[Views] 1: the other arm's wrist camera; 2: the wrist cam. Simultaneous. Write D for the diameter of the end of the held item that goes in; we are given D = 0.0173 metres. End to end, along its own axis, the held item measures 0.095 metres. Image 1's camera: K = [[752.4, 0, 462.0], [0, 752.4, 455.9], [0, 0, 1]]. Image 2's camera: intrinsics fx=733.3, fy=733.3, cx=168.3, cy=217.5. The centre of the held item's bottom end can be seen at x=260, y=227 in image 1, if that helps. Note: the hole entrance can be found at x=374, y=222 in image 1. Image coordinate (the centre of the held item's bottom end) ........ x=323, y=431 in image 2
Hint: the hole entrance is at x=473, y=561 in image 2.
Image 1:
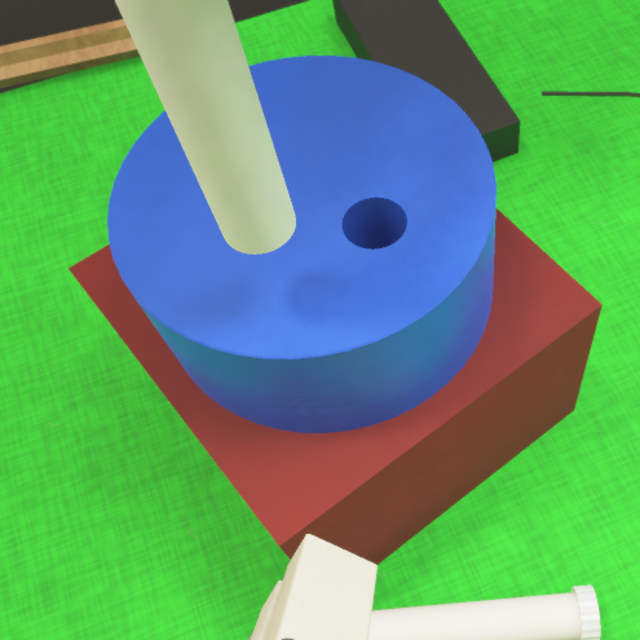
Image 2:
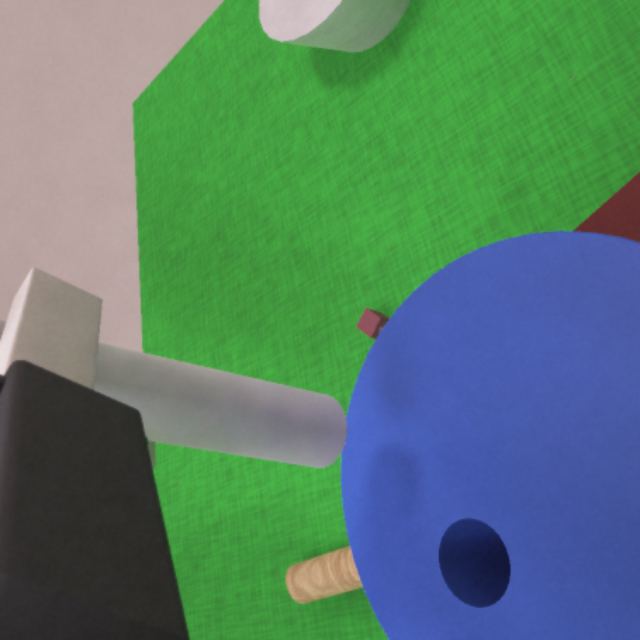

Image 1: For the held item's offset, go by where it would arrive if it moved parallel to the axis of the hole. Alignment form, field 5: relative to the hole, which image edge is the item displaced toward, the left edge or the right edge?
Left edge

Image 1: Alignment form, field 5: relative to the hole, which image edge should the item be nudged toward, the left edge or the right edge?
Right edge

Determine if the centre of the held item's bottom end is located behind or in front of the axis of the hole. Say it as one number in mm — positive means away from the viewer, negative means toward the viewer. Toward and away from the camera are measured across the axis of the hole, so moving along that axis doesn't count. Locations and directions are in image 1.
-16.9

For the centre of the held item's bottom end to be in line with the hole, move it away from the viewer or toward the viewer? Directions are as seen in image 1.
away

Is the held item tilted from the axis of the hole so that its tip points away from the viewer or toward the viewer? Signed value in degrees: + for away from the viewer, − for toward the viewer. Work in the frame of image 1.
0
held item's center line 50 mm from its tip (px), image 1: x=184, y=31
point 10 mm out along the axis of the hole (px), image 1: x=370, y=197
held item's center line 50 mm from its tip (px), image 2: x=151, y=397
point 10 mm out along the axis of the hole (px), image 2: x=444, y=559
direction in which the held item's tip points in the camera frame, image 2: [0.82, 0.28, 0.49]
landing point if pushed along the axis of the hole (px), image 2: x=396, y=445
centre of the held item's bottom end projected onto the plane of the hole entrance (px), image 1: x=286, y=295

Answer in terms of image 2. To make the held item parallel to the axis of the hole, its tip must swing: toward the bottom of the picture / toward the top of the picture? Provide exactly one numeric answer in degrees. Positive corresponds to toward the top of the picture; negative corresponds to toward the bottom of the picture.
0

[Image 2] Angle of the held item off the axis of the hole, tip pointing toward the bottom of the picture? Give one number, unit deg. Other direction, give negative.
0
